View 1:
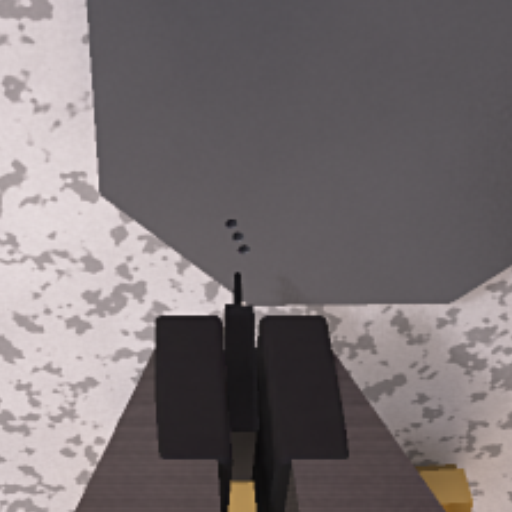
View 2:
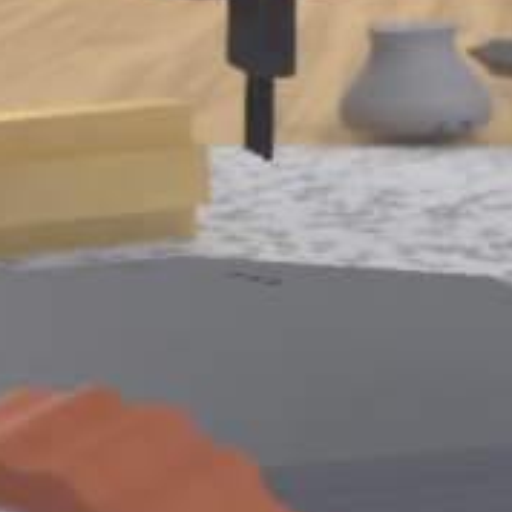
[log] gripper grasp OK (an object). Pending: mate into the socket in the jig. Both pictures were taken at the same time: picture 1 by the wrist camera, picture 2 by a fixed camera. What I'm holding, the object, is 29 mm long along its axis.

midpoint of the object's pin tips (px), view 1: (236, 290)
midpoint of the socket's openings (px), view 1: (237, 236)
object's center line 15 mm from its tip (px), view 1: (238, 370)
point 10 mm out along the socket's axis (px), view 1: (242, 285)
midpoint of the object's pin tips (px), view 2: (258, 154)
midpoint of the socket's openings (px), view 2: (253, 278)
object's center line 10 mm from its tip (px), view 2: (260, 45)
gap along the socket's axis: 11.4 mm
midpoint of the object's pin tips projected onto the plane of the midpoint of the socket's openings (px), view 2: (264, 278)
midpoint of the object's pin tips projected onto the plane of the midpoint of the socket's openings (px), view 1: (231, 235)
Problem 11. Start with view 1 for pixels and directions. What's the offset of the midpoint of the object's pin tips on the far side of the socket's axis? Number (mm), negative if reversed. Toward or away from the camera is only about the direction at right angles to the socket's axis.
-0.4
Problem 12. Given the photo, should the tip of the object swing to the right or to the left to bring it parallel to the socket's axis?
left
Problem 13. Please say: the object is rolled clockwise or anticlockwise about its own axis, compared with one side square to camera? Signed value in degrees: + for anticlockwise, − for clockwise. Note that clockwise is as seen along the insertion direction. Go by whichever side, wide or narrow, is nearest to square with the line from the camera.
-4
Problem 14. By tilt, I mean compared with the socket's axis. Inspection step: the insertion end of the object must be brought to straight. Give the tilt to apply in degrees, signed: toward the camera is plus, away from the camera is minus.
3°
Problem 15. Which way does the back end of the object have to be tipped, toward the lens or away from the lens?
Away from the lens
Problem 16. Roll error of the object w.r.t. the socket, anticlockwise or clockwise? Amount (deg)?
24 degrees clockwise
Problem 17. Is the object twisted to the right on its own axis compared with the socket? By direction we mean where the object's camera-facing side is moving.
yes
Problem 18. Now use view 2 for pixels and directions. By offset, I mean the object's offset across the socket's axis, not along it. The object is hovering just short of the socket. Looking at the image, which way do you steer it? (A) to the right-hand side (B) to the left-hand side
B
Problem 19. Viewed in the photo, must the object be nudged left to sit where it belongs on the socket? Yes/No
Yes
